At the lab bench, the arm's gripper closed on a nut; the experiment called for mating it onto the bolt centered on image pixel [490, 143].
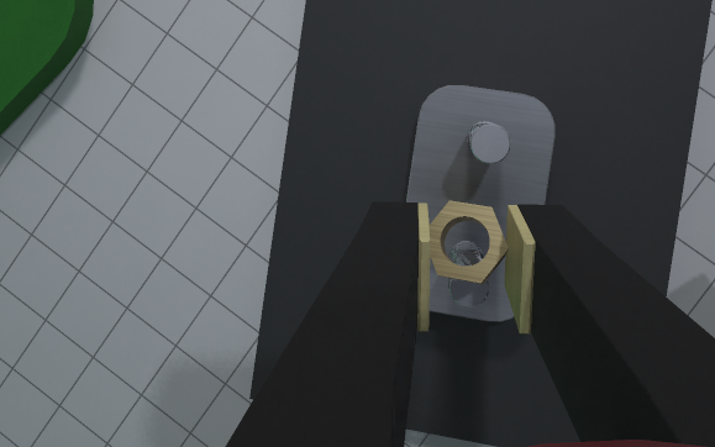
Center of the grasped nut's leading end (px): (468, 244)
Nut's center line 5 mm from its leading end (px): (466, 242)
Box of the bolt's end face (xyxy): [470, 124, 510, 163]
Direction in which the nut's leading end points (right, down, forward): [0.19, 0.26, 0.95]
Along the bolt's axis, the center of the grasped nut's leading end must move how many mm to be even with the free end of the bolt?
Unclear from nearly end-on: roughly 0 to 17 mm. A side view would settle it.
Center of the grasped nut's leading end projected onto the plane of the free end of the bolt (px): (466, 234)
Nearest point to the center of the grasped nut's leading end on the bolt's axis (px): (493, 146)
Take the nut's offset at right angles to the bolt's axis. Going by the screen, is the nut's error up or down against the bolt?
The error is down on the screen.
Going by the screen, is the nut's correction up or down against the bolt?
The correction is up on the screen.
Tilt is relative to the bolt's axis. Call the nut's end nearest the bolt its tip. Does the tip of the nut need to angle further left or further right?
Further left
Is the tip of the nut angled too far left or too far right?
Too far right
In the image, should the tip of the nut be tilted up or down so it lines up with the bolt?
up
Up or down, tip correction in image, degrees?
Up 15.6°
